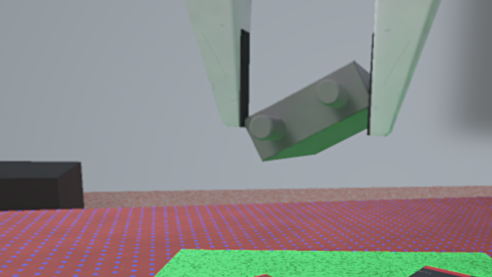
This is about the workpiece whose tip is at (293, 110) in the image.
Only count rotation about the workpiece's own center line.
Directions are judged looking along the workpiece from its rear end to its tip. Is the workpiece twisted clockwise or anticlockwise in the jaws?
Clockwise
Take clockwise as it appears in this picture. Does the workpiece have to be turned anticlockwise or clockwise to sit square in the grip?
Clockwise
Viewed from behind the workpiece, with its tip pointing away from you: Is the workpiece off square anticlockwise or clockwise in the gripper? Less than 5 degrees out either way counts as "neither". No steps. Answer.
Clockwise
